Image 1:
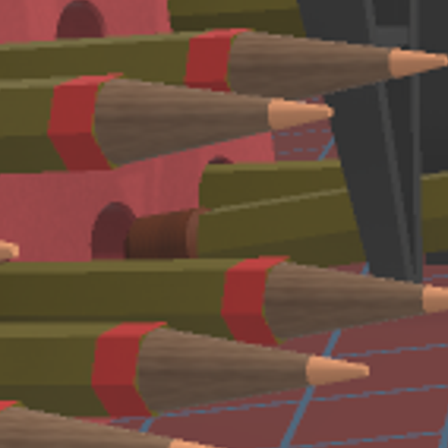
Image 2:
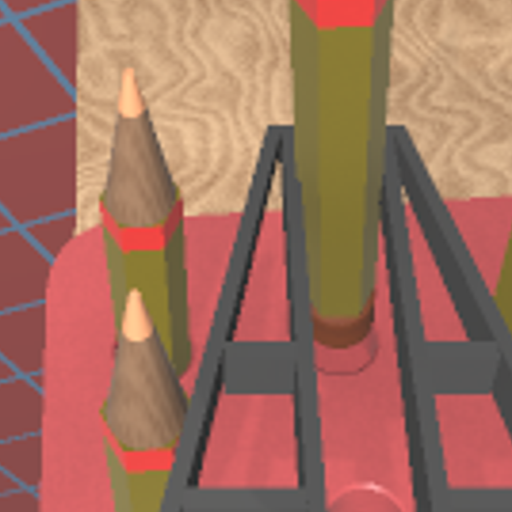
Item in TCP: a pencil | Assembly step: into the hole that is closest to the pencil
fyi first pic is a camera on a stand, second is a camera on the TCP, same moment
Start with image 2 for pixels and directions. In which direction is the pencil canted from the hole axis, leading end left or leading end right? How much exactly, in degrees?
right, 2 degrees

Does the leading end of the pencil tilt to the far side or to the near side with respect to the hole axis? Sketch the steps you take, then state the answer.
Leading end at (337, 316)
50 mm back along its center line: (340, 102)
If it were straight, that would be at (364, 54)
The difference has a component of 48.7 px to the near side
At about 8.7 px/mm, that's 48.7 / 8.7 = 5.6 mm
Its back end leans asin(5.6 / 50) = 6° that way, so its leading end points to the far side
Final answer: far side
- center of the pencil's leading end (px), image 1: (140, 257)
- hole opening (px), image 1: (117, 247)
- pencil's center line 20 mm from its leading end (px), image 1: (304, 232)
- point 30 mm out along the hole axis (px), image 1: (362, 242)
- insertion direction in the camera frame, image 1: [-0.91, 0.01, 0.42]
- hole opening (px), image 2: (338, 335)
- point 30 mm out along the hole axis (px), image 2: (353, 198)
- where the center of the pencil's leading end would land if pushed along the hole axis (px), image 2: (336, 327)
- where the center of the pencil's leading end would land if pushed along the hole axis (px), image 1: (119, 257)

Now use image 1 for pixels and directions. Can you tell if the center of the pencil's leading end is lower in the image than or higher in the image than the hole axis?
lower
